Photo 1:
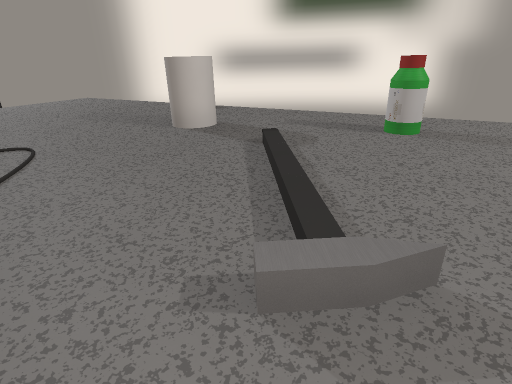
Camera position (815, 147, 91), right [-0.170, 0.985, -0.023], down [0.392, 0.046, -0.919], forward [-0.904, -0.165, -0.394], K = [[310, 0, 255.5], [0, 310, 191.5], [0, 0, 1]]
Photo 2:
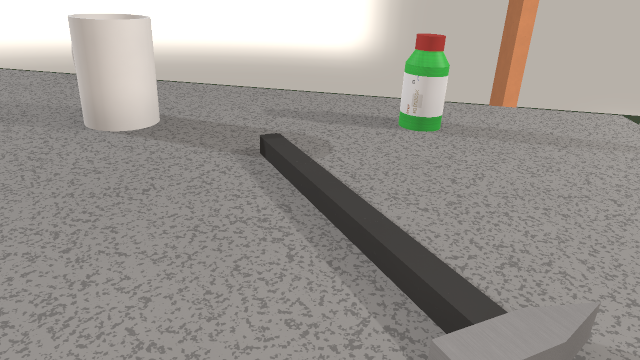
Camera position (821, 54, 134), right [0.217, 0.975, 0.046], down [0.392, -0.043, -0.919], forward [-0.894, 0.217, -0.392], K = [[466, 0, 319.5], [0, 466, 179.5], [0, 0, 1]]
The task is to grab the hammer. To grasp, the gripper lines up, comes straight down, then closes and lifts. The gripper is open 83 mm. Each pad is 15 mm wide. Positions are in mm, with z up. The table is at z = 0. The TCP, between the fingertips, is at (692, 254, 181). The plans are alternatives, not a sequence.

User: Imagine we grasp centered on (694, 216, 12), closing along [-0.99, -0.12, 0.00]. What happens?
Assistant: The fingers miss it, and close on air.

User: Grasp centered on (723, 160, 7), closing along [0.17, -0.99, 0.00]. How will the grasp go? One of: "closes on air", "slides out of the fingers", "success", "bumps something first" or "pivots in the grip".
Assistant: slides out of the fingers

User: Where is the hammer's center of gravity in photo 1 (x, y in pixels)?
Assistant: (317, 240)

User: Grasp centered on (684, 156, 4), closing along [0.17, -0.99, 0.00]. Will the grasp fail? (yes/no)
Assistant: no

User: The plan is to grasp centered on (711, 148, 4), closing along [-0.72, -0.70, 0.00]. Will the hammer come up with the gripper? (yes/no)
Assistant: yes

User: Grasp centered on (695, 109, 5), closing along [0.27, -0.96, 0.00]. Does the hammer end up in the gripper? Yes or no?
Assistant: No

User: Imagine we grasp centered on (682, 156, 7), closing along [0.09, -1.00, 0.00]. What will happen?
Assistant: It's held firmly, and lifts cleanly.
